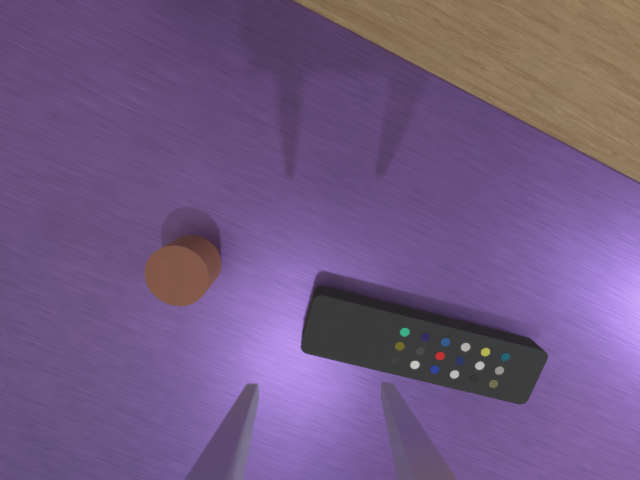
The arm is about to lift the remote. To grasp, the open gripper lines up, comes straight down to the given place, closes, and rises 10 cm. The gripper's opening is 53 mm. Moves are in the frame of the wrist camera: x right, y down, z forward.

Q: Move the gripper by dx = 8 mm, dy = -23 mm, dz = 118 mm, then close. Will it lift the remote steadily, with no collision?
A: No.

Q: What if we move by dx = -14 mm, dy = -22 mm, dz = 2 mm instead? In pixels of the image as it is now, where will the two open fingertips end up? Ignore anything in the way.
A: [228, 337] and [349, 336]

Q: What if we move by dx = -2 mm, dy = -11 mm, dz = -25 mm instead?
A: [240, 389] and [386, 388]

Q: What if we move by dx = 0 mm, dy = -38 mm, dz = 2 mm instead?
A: [259, 301] and [380, 301]

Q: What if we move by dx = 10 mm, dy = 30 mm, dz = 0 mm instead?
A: [281, 460] and [403, 459]

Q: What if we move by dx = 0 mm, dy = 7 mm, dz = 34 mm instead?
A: [269, 376] and [370, 375]

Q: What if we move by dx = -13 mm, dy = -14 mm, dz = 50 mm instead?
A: [251, 328] and [343, 327]

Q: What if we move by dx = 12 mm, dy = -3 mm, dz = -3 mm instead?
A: [284, 385] and [409, 385]

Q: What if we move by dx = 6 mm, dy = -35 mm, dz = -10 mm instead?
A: [268, 315] and [398, 314]
